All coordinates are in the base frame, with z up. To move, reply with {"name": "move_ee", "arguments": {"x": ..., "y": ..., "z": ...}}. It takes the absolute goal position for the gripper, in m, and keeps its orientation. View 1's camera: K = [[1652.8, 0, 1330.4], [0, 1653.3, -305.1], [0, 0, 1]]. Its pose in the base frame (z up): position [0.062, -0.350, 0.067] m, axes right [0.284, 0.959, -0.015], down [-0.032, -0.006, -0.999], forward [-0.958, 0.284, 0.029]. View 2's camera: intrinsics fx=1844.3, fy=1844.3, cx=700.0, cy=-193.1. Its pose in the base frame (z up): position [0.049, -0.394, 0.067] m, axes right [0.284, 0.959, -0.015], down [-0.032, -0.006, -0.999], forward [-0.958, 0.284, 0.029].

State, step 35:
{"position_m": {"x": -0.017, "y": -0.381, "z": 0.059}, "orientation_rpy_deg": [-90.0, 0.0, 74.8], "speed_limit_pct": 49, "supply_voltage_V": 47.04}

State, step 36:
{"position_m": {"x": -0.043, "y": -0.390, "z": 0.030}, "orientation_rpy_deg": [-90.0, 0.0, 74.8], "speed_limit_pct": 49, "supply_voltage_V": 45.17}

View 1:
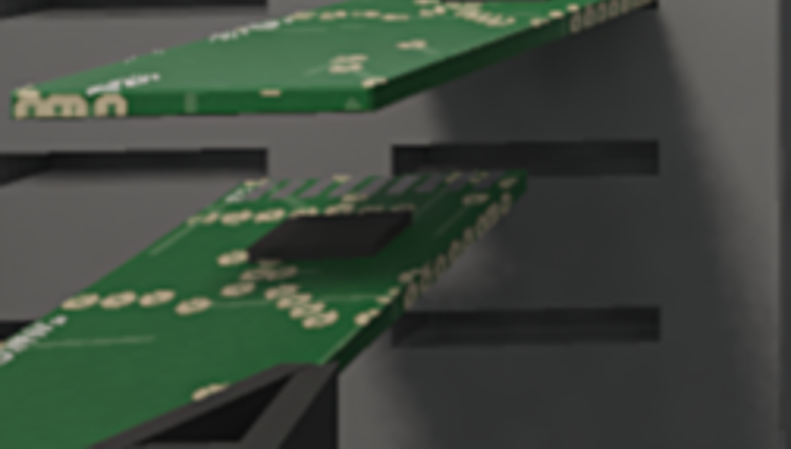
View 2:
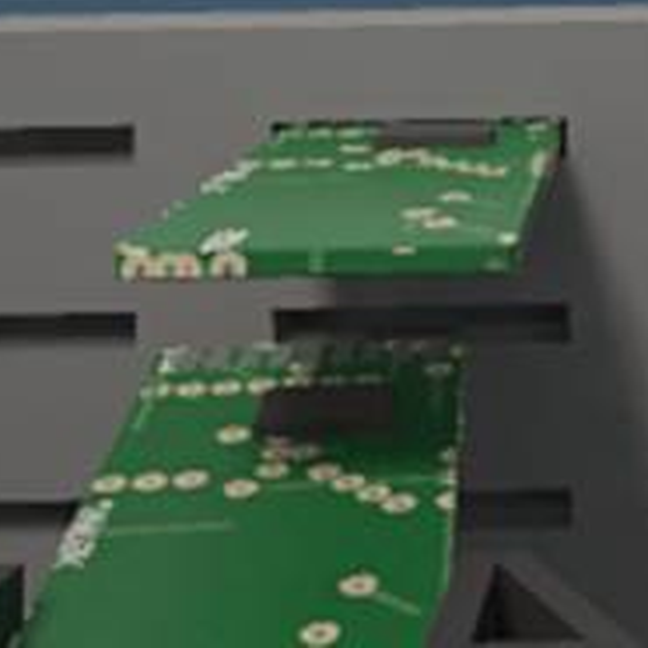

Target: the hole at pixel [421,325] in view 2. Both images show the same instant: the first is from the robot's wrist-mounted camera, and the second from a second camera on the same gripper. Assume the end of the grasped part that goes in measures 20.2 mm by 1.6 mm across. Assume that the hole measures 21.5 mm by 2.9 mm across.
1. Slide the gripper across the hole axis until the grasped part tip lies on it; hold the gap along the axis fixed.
{"name": "move_ee", "arguments": {"x": -0.041, "y": -0.384, "z": 0.029}}
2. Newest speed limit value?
49%
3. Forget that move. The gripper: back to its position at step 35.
{"name": "move_ee", "arguments": {"x": -0.017, "y": -0.381, "z": 0.059}}
